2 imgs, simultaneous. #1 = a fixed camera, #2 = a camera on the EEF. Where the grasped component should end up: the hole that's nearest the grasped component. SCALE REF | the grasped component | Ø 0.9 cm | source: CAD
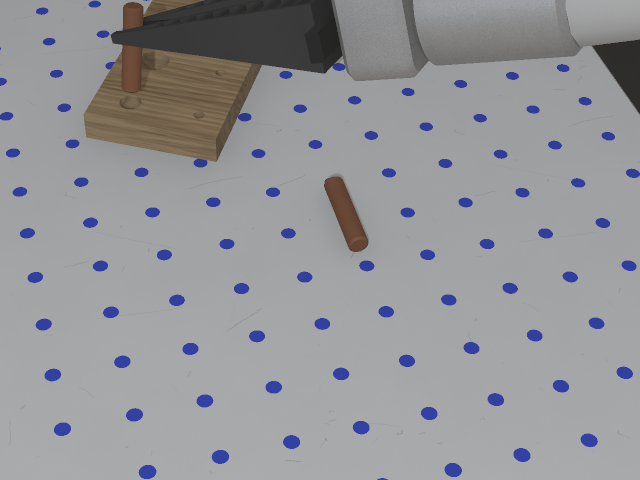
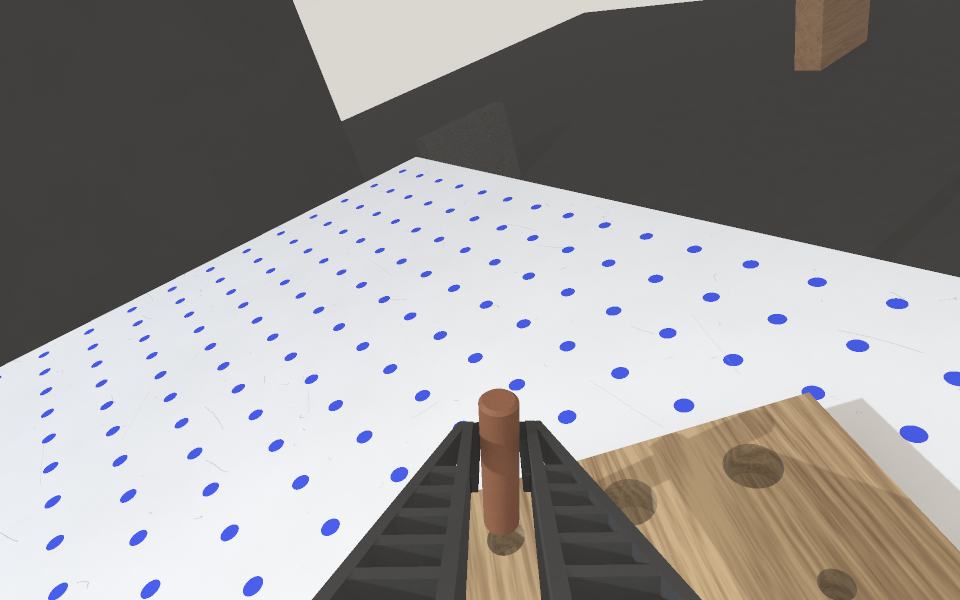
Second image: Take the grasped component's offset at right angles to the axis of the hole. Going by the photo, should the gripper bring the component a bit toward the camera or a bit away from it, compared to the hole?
A bit away from the camera, 0.7 mm.
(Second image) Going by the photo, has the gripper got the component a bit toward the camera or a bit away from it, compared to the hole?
A bit toward the camera, 0.7 mm.
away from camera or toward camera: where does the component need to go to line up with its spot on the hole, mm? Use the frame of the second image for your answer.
away from camera, 0.7 mm
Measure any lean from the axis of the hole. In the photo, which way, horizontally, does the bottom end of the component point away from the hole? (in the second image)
Left
